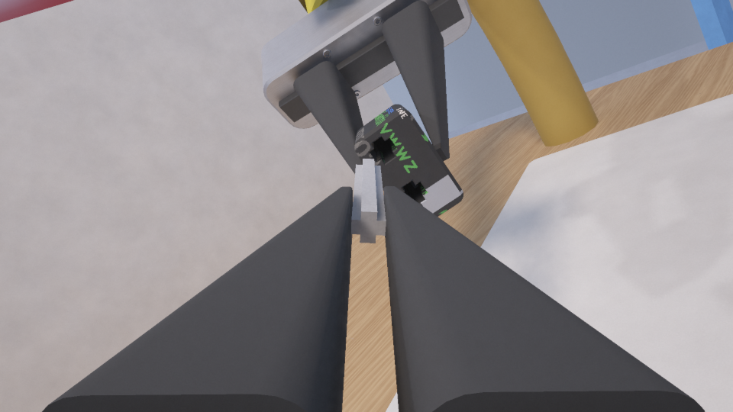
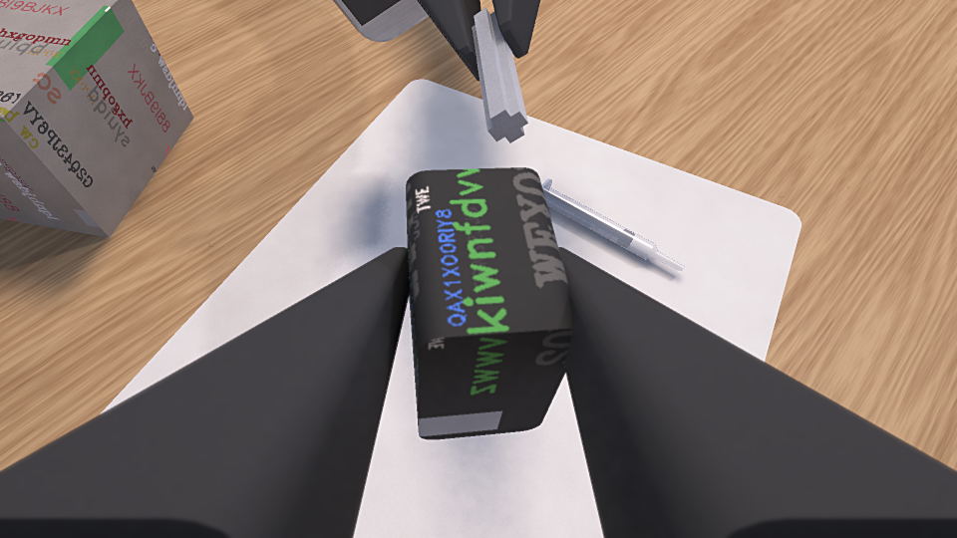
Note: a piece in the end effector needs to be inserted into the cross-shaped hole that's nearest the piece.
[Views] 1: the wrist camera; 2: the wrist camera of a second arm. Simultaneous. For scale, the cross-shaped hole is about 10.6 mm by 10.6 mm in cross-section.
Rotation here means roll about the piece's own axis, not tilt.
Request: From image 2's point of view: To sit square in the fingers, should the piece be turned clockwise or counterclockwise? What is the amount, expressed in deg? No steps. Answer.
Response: 3.4 deg clockwise

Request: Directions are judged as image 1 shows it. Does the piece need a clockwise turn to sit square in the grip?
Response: no

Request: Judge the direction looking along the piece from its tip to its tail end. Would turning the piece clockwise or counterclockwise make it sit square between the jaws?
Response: clockwise

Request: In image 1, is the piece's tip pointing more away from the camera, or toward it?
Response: away
